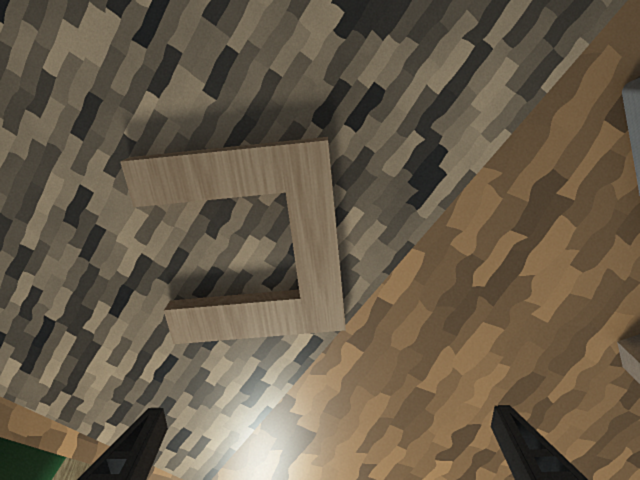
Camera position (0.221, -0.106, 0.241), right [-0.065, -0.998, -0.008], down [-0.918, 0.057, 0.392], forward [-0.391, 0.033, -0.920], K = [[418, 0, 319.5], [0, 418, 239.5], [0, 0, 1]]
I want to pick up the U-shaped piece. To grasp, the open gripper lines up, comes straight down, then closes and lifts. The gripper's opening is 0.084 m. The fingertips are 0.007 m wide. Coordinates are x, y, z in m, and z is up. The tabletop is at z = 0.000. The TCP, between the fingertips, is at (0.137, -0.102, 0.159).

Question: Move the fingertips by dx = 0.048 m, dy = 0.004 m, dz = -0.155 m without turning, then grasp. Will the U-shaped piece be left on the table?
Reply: Yes

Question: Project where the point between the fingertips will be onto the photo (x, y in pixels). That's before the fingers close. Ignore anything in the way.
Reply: (313, 133)

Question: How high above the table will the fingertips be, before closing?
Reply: 0.004 m

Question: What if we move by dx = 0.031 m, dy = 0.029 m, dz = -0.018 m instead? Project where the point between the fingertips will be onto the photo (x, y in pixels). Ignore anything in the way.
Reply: (212, 281)

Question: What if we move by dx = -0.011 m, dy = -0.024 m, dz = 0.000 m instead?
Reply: (419, 443)

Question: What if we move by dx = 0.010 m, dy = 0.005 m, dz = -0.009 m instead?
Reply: (306, 363)

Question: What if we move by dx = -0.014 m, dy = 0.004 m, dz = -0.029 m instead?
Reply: (319, 381)
